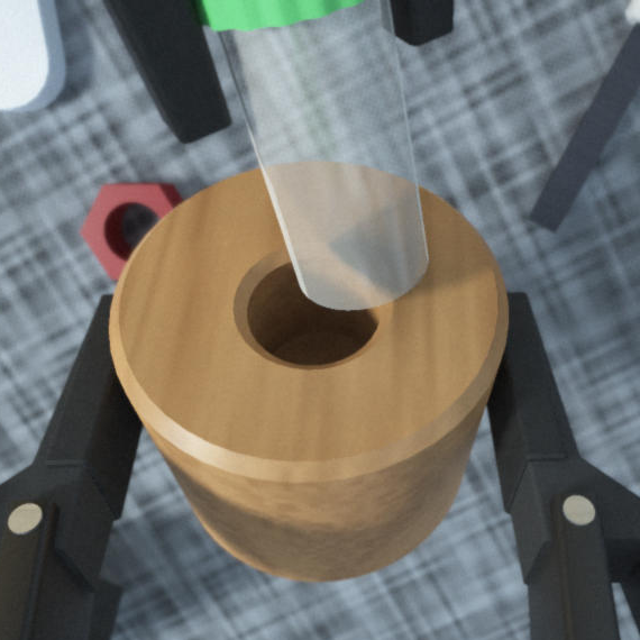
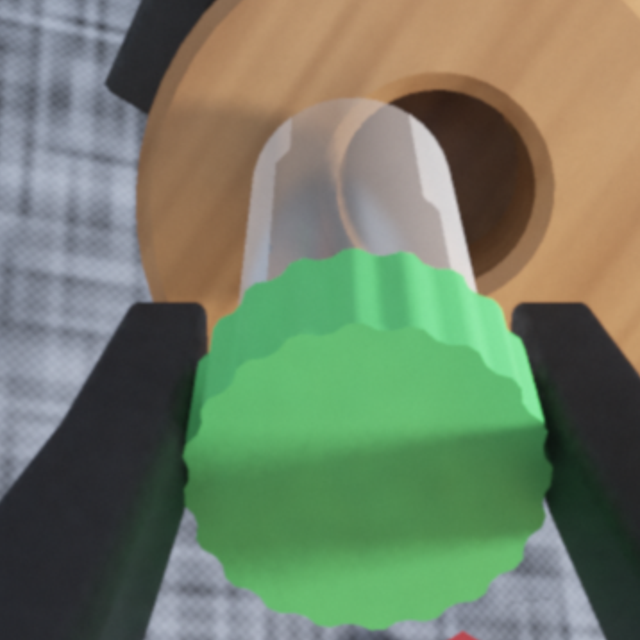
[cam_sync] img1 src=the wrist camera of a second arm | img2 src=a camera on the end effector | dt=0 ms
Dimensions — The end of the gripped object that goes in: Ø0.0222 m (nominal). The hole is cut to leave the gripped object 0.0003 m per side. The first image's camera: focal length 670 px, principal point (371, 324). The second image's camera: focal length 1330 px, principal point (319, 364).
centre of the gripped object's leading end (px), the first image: (363, 269)
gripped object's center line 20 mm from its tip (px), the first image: (339, 166)
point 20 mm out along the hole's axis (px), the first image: (306, 217)
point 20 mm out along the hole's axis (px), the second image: (441, 217)
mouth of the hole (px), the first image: (313, 301)
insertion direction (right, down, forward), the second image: [0.06, -0.25, 0.97]
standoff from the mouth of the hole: 2.9 mm
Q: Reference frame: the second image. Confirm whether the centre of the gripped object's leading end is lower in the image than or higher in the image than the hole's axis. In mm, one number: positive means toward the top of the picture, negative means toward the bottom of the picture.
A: 0.5
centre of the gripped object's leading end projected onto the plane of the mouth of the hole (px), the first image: (363, 280)
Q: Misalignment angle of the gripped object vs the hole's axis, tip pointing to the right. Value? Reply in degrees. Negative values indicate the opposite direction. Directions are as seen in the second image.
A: -3.4
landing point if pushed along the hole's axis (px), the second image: (352, 187)
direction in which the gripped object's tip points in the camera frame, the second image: [0.00, -0.50, 0.87]
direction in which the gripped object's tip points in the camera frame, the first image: [0.18, 0.71, 0.68]
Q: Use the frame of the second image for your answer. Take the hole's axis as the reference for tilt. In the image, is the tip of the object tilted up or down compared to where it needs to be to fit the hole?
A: up
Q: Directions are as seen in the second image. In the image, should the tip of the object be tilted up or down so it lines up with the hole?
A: down
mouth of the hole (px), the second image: (436, 192)
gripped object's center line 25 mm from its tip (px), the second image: (356, 289)
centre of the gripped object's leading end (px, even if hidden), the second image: (351, 190)
